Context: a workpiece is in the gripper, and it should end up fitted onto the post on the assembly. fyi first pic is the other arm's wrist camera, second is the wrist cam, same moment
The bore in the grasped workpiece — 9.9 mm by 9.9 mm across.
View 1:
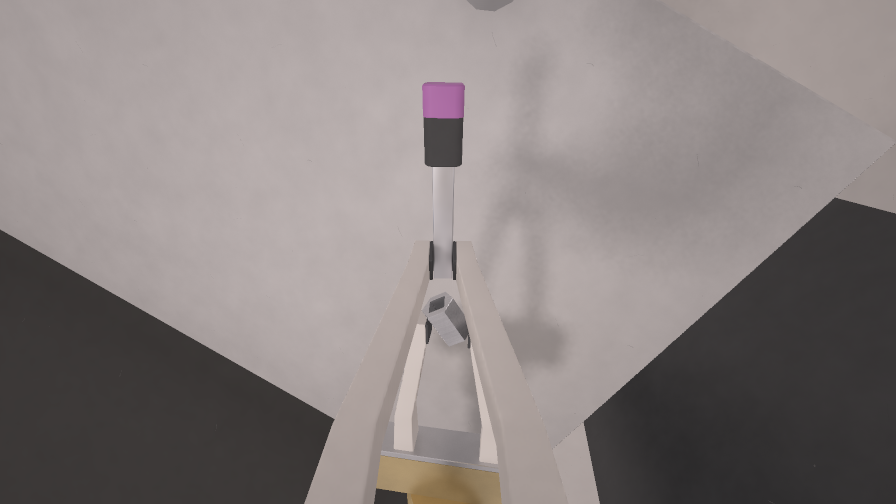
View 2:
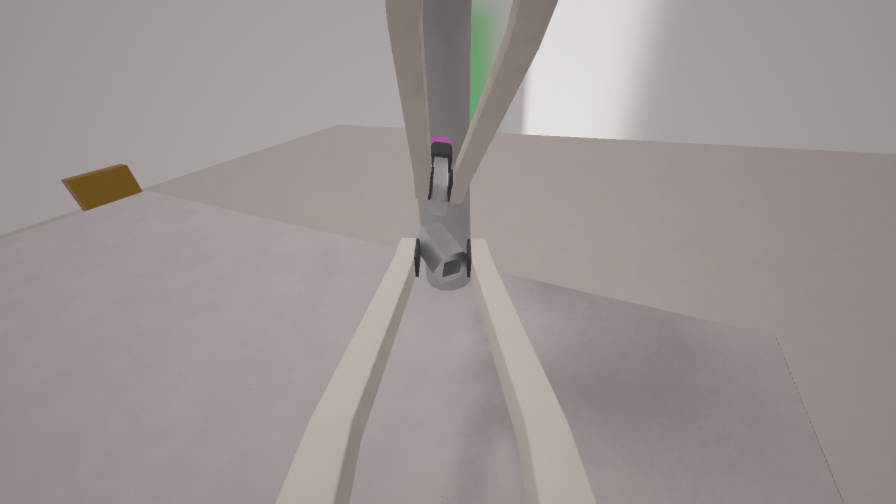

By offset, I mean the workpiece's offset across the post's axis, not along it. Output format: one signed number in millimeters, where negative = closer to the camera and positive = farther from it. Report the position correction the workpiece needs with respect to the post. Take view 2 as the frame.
-3.2
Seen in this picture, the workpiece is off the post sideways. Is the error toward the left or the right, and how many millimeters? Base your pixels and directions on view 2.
Toward the left, 3.8 mm
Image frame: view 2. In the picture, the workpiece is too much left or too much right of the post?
Too much left
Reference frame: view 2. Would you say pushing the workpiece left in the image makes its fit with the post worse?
Yes
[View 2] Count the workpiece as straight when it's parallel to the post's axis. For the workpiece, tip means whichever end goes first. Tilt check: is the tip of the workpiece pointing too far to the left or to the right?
left
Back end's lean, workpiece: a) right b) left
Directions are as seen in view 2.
a
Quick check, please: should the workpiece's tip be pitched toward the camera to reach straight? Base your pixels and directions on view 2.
No
